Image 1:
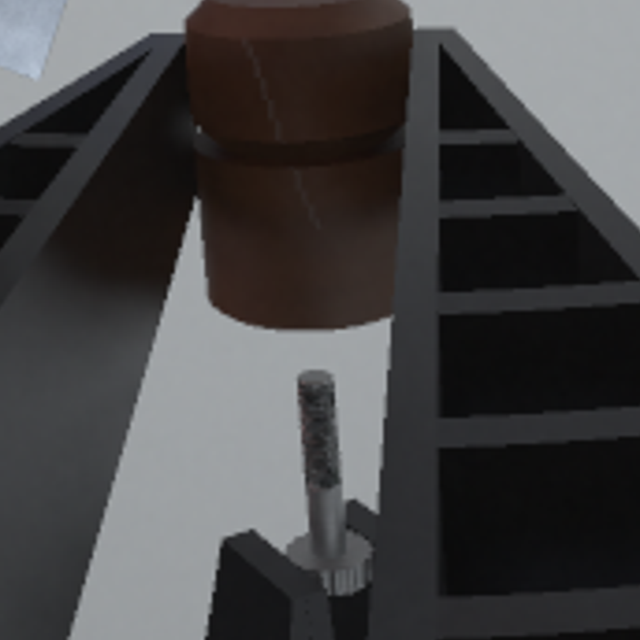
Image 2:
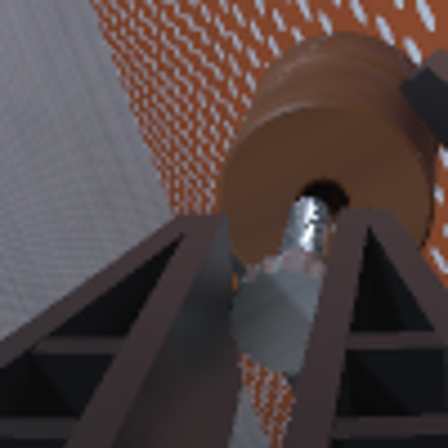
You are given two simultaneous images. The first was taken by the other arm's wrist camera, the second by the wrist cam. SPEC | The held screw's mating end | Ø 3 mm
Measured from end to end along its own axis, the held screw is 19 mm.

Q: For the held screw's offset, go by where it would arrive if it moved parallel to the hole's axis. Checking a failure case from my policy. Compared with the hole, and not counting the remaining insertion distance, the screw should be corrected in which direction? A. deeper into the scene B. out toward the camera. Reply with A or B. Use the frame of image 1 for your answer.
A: B

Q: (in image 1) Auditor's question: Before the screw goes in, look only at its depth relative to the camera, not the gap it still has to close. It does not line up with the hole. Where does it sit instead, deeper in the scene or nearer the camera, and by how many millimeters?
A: Deeper in the scene, 2 mm

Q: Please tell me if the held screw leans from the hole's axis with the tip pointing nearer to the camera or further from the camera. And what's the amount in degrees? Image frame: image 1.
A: Further, 0.5 degrees

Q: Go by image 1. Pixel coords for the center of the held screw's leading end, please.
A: [315, 376]

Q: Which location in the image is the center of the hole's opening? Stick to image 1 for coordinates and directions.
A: [318, 291]

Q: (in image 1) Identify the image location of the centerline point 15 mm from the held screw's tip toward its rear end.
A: [327, 532]

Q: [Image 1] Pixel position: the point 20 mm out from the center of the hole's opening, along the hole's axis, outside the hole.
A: [337, 509]

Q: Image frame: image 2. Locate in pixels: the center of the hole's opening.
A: [324, 205]

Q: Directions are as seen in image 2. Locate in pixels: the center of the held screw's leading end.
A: [310, 216]

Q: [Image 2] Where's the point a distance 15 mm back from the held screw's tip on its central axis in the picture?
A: [292, 295]

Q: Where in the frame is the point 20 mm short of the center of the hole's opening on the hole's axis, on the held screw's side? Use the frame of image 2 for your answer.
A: [299, 305]

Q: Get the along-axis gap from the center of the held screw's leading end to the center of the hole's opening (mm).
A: 8 mm

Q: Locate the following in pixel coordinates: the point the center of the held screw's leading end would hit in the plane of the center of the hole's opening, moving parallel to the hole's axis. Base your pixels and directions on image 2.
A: [319, 179]

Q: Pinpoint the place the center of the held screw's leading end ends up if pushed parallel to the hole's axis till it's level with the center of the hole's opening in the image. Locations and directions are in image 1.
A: [306, 282]

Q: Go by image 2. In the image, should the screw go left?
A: No

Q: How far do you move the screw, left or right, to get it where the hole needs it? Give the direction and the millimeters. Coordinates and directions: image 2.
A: 1 mm right
